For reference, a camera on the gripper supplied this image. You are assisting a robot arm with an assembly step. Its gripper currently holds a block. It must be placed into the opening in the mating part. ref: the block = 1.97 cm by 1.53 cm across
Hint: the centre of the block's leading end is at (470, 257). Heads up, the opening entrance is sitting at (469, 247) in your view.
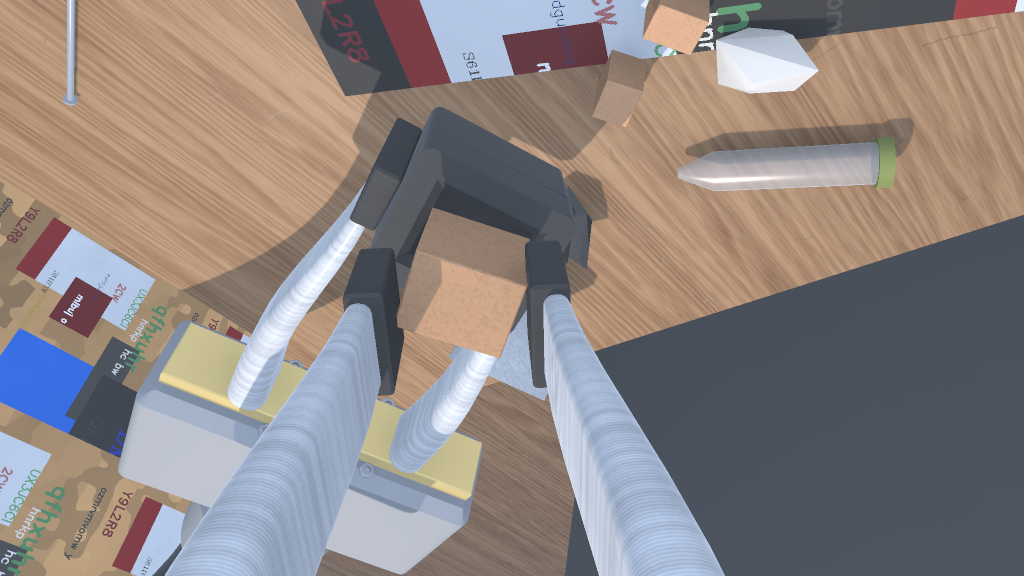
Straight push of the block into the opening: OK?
Not yet. Tilt the block's tail end 4° to the right, pivoting on its leading end. Roll it 11° clockwise, as seen from its tail end. Then push it straight in.
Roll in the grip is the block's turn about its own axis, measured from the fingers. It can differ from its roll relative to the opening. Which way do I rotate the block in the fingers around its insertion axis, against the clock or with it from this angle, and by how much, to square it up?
Against the clock, 20°
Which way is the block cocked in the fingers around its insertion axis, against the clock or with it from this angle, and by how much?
With the clock, 20°
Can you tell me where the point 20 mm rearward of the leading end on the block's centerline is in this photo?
(460, 302)
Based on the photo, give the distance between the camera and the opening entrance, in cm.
15.3 cm
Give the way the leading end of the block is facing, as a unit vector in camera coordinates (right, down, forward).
[0.03, -0.44, 0.90]
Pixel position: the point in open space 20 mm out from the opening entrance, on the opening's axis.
(467, 293)
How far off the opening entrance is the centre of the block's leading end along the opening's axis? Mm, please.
4.0 mm
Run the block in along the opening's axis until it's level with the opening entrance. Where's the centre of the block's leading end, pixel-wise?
(470, 248)
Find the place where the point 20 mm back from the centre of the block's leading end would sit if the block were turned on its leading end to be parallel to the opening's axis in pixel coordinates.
(467, 305)
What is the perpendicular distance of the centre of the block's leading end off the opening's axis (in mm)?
0.3 mm
